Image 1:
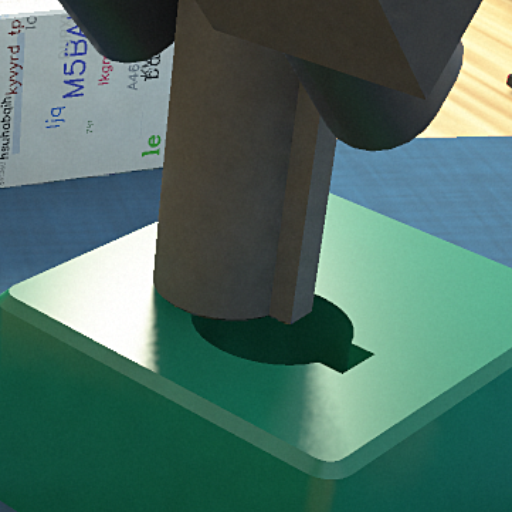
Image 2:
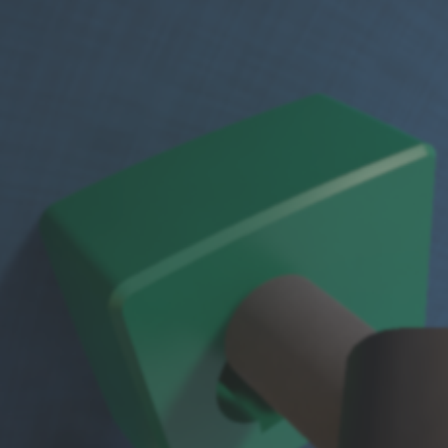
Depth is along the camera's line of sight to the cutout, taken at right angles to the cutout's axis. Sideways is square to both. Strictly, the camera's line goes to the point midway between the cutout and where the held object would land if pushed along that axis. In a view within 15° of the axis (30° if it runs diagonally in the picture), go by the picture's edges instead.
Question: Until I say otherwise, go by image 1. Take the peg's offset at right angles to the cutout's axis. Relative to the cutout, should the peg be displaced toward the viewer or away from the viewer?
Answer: Toward the viewer
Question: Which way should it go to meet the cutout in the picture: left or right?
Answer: Right
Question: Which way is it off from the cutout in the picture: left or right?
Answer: Left
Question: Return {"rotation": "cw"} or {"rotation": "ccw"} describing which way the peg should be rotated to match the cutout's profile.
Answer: {"rotation": "cw"}
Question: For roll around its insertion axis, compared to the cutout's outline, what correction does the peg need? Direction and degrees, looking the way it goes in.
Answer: Clockwise 3°
